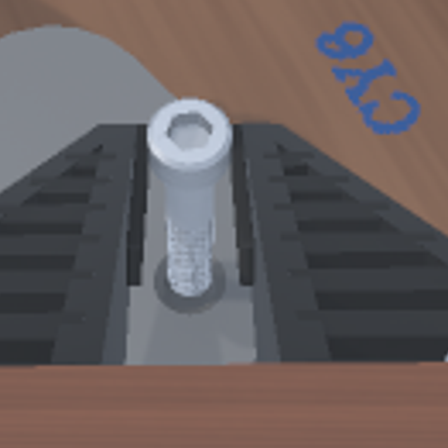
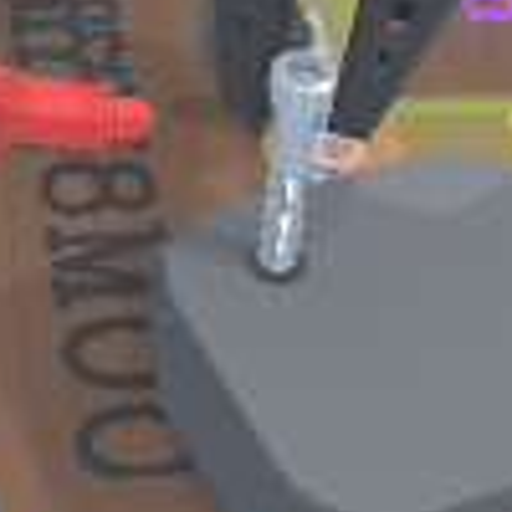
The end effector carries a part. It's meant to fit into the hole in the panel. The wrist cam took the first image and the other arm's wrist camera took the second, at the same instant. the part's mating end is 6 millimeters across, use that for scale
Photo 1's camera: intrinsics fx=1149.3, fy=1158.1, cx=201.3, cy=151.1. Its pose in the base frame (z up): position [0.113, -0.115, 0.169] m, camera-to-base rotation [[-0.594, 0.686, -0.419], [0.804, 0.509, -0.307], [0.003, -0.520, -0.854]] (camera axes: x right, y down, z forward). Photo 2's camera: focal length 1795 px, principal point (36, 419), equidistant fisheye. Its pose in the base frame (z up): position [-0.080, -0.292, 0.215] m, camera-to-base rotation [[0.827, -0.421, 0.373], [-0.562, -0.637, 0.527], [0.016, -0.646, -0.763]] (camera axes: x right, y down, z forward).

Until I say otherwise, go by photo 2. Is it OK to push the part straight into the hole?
Yes. It's lined up and straight, so slide it straight in.
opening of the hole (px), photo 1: (190, 280)
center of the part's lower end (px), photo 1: (189, 277)
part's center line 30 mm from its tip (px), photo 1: (189, 162)
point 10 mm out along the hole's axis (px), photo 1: (189, 247)
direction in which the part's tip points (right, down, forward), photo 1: [-0.01, 0.52, 0.85]
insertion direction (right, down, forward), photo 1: [0.00, 0.52, 0.85]
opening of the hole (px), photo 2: (276, 262)
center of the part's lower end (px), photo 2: (277, 257)
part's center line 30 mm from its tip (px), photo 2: (299, 105)
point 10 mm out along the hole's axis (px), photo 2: (284, 214)
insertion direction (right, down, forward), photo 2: [-0.02, 0.65, 0.76]
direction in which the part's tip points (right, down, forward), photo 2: [-0.01, 0.64, 0.76]
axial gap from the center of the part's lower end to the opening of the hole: 1.0 mm
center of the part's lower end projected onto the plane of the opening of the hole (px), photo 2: (276, 262)
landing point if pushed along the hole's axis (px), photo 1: (190, 280)

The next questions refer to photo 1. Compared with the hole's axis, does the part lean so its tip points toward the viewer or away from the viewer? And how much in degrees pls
0°
